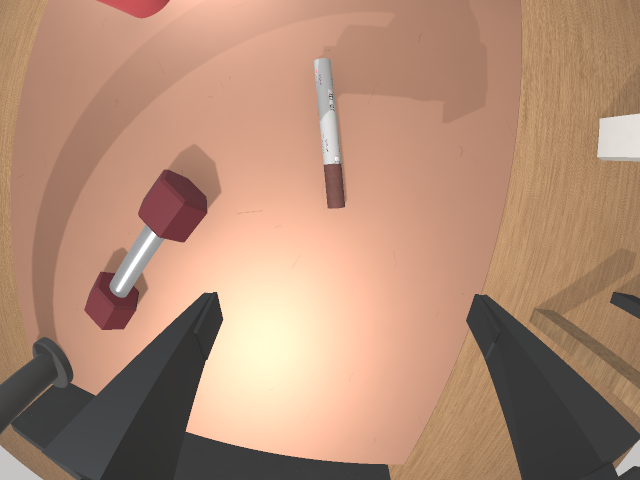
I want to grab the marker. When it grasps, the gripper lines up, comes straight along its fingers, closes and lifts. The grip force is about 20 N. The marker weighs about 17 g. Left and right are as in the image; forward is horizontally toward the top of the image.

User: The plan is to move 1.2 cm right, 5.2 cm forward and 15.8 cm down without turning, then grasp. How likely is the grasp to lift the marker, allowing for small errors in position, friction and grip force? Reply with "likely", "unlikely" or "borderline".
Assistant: unlikely

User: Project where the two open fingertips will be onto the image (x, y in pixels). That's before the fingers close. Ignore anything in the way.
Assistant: (290, 177) and (409, 180)

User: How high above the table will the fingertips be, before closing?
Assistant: 1.7 cm
